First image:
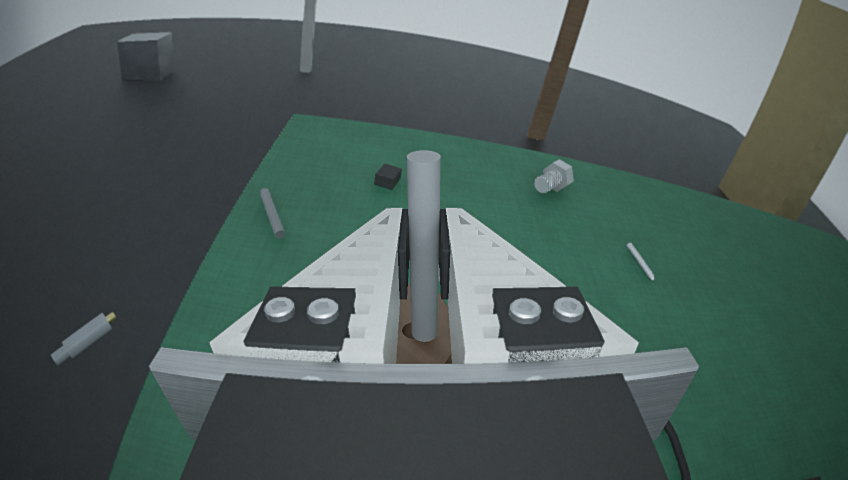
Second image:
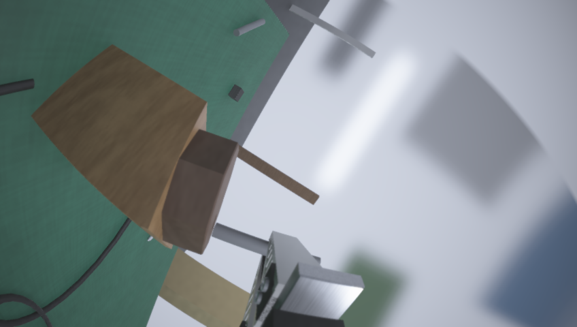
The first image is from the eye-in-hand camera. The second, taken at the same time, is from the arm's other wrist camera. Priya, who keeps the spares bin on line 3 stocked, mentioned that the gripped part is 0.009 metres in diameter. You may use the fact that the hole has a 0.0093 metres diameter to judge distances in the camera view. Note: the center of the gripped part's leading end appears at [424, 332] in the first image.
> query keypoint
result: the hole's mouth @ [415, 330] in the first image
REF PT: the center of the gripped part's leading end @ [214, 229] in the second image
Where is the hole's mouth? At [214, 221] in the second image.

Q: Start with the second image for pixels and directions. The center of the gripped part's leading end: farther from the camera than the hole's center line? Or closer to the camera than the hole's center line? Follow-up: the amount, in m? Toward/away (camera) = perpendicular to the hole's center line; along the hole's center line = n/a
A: closer, 0.0001 m
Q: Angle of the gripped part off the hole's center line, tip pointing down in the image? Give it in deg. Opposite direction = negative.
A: -2
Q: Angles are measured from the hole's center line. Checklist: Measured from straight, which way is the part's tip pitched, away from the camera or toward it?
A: The tip is pitched 3° away from the camera.
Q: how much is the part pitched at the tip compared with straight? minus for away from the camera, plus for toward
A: -3°
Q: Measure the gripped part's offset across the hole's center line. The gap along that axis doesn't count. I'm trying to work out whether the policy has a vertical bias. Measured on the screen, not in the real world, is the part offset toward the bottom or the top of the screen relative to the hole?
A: Bottom
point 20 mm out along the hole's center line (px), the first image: [414, 284]
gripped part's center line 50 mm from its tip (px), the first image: [423, 206]
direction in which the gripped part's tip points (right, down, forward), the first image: [0.00, 0.84, 0.54]
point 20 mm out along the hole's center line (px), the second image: [246, 232]
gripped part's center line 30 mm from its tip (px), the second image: [262, 247]
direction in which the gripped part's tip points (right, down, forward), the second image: [-0.94, -0.35, -0.06]
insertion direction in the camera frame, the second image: [-0.94, -0.33, -0.13]
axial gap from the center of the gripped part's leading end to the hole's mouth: 0.0013 m
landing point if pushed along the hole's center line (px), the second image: [212, 228]
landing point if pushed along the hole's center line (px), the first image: [424, 335]
